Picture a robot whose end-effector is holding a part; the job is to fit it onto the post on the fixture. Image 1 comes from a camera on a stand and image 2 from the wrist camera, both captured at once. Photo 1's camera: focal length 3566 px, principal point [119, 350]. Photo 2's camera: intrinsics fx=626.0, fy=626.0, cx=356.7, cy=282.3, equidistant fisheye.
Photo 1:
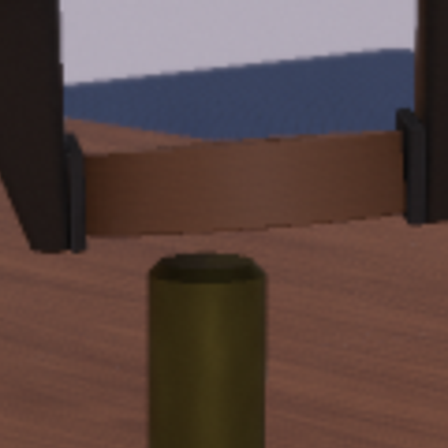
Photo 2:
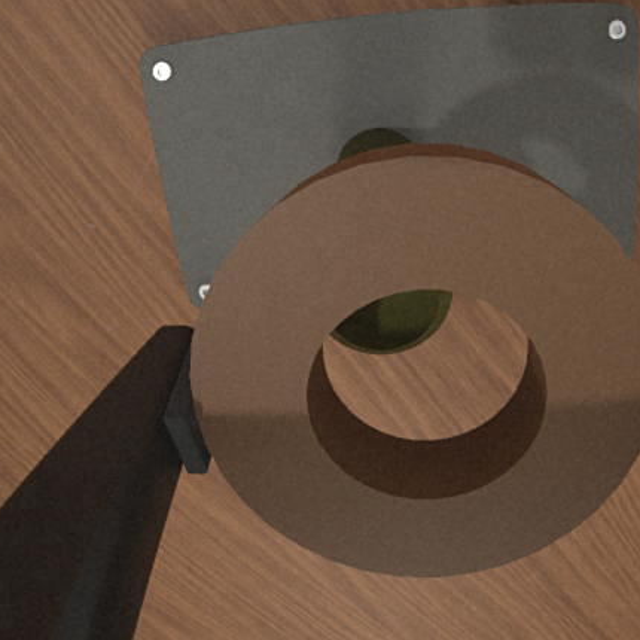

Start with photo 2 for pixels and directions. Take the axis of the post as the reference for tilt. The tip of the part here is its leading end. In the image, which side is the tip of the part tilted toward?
Right

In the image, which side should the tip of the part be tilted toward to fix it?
Left

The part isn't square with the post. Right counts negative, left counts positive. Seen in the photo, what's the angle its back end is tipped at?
3°

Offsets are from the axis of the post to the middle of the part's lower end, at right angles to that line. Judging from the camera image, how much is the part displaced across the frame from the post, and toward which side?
4.9 mm toward the right

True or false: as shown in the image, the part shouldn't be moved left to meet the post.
False

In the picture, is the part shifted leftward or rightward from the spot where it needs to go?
It's shifted rightward.

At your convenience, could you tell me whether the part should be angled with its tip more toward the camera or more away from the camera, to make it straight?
Toward

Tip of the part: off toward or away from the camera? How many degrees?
Away, 8°

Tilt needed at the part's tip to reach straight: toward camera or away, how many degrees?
Toward, 8°

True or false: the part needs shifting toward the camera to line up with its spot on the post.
True

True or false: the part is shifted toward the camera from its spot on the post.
False
